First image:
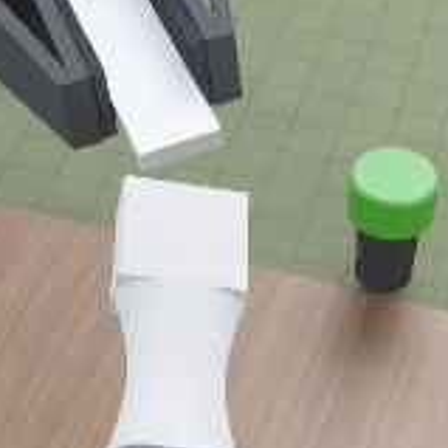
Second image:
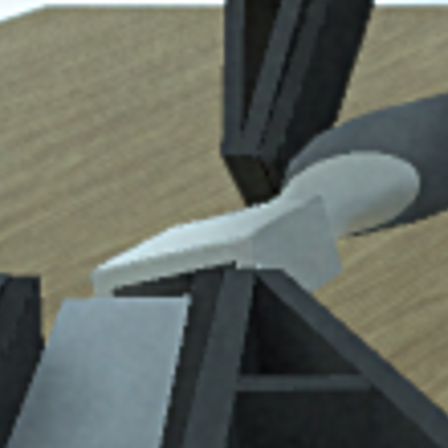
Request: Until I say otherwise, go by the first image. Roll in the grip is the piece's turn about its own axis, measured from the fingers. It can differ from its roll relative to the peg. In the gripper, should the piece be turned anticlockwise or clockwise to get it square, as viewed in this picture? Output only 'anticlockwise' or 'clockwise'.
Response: anticlockwise
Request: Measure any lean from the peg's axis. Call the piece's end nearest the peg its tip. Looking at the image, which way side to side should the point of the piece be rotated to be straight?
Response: Left
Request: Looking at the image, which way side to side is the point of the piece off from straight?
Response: Right
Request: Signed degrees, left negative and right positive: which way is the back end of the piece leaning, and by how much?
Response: -21.2°
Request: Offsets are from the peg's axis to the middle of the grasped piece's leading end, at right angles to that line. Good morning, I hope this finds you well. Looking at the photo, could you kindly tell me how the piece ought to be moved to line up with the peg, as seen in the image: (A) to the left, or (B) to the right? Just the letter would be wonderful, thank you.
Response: B
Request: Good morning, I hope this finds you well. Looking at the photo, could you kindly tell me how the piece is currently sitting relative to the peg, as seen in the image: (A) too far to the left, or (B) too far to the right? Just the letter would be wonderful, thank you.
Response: A
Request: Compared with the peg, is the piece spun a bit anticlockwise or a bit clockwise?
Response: clockwise
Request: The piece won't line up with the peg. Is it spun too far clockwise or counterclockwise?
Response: It's spun 16.3° too far clockwise.
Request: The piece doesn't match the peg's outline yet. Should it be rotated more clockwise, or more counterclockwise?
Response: It should be rotated more counterclockwise.
